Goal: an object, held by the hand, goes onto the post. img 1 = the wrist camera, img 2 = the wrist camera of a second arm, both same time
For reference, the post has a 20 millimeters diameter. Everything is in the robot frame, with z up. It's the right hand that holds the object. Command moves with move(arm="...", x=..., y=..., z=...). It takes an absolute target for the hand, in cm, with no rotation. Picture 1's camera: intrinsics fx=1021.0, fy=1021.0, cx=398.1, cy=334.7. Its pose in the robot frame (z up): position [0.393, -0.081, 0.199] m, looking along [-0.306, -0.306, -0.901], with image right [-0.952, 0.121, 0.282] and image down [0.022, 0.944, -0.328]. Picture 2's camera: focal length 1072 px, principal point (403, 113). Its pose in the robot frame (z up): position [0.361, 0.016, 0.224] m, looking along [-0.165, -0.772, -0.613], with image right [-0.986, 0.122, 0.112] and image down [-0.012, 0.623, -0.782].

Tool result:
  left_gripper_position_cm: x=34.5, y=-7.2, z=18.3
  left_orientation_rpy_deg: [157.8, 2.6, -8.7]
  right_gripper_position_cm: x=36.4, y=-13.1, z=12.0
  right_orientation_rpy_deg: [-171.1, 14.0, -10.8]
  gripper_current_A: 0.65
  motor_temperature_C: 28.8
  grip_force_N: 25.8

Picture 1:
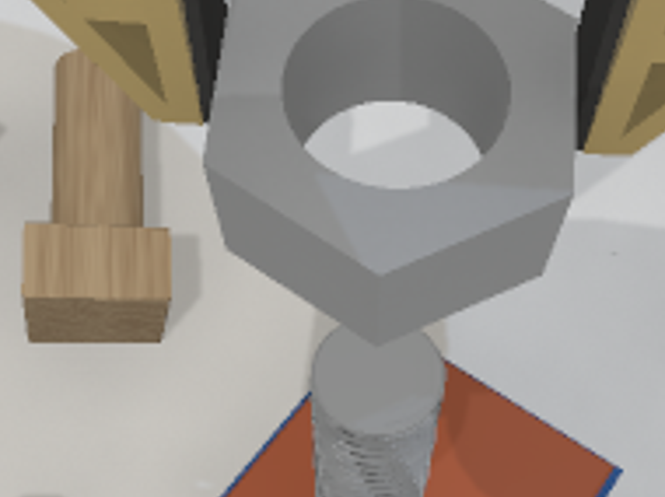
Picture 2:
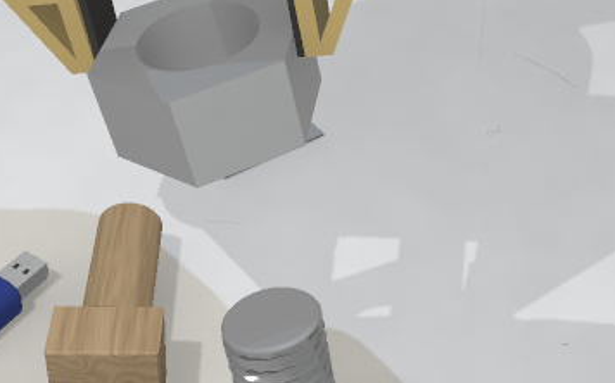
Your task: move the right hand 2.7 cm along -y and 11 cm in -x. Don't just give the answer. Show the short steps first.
Now at x=36.4, y=-13.1, z=12.0
Move by x=-11.0, y=-2.7, z=0.0
x: 36.4 - 11.0 = 25.4
y: -13.1 - 2.7 = -15.8
z: 12.0 + 0.0 = 12.0
Answer: move(arm="right", x=25.4, y=-15.8, z=12.0)
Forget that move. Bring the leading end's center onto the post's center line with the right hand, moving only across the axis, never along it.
move(arm="right", x=36.4, y=-13.2, z=12.0)
